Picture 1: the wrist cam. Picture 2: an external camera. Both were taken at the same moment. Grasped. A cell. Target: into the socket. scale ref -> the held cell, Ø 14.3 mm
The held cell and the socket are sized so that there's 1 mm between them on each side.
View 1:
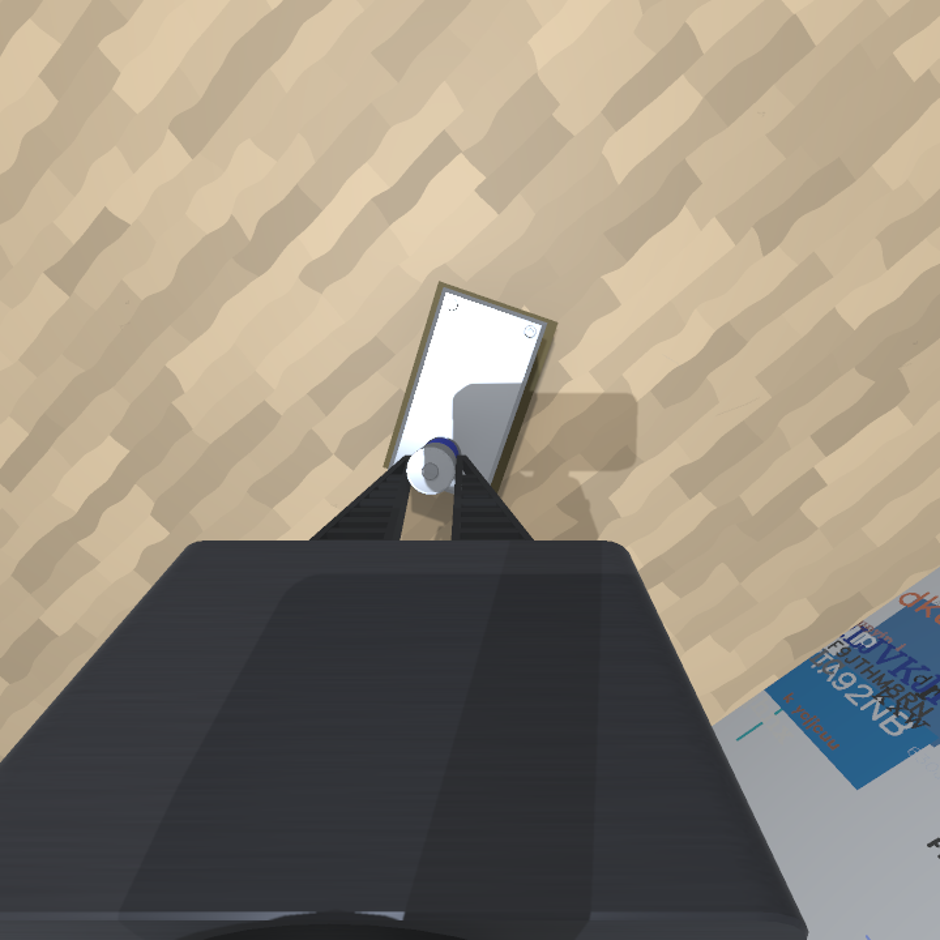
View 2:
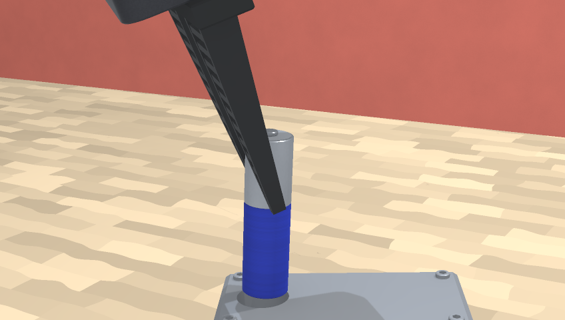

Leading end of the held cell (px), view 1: (441, 455)
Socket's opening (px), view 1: (441, 456)
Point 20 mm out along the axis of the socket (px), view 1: (437, 465)
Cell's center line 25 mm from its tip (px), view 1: (436, 462)
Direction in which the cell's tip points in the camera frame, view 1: [0.00, -0.12, 0.99]
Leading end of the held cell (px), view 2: (264, 289)
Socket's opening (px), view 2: (262, 296)
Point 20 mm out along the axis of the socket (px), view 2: (260, 236)
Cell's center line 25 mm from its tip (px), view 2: (267, 214)
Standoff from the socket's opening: 2 mm
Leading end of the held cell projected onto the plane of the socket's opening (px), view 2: (265, 296)
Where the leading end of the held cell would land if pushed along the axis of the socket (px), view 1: (441, 454)
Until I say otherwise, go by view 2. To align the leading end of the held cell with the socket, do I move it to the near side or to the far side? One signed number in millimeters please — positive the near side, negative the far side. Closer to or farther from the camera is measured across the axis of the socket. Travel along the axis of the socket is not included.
0
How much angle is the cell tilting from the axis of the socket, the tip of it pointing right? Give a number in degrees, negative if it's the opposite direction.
-3.8
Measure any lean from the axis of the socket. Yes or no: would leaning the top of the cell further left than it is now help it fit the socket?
yes
